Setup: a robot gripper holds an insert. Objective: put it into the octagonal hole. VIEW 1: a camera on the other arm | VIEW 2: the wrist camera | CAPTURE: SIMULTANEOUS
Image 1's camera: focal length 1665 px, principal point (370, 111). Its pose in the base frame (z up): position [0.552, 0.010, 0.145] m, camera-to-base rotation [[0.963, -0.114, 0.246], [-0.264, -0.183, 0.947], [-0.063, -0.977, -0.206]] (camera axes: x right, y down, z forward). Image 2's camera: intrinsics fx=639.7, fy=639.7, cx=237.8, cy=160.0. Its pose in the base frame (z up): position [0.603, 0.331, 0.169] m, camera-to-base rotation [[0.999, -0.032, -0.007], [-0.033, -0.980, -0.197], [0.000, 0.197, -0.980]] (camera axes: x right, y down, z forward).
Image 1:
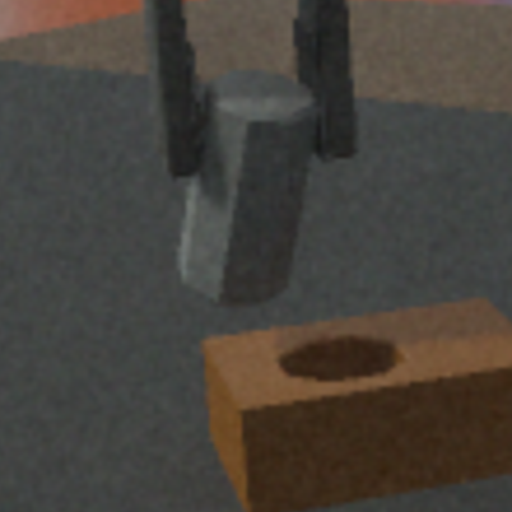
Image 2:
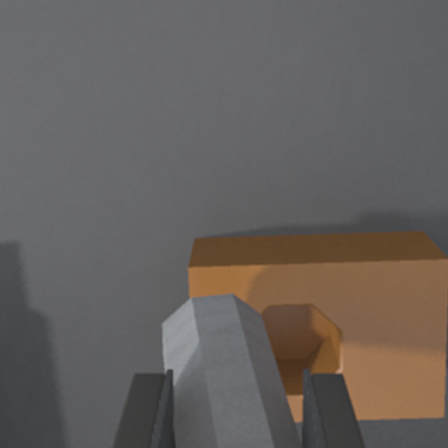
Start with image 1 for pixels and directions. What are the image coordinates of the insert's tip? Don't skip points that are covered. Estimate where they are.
(231, 280)
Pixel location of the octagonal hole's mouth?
(341, 357)
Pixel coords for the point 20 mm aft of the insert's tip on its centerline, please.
(249, 176)
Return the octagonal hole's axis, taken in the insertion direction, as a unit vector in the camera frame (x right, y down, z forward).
[0.06, 0.98, 0.21]
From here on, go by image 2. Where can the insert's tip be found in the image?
(211, 330)
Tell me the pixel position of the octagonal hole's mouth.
(291, 352)
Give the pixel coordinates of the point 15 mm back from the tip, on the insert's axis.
(224, 393)
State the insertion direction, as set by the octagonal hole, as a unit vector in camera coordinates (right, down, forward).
[0.00, -0.20, 0.98]
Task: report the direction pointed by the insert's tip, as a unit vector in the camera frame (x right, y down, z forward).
[-0.18, -0.45, 0.87]
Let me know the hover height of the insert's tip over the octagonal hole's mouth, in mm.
12.3
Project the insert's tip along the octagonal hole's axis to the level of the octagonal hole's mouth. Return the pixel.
(213, 302)
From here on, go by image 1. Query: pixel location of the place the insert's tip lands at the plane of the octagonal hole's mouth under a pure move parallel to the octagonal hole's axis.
(237, 349)
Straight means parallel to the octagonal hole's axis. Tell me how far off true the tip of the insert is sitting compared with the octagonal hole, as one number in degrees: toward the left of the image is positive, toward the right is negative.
13°
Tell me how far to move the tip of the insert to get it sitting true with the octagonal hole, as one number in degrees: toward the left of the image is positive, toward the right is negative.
-13°
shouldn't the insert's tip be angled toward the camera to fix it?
yes
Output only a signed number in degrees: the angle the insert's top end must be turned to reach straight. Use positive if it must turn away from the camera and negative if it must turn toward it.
14
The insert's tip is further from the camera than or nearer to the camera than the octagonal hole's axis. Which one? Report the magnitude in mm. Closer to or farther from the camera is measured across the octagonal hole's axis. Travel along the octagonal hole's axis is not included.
8.3 mm further
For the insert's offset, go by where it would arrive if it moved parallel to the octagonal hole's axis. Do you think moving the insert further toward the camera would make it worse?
No
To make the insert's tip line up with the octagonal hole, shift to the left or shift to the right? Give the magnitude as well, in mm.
17.4 mm right
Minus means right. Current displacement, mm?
17.4 mm
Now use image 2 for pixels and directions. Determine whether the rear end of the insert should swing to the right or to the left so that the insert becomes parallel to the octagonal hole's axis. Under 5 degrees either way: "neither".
left
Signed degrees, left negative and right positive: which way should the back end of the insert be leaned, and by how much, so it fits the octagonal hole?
-9°
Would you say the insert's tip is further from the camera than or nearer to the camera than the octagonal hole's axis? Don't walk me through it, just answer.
nearer
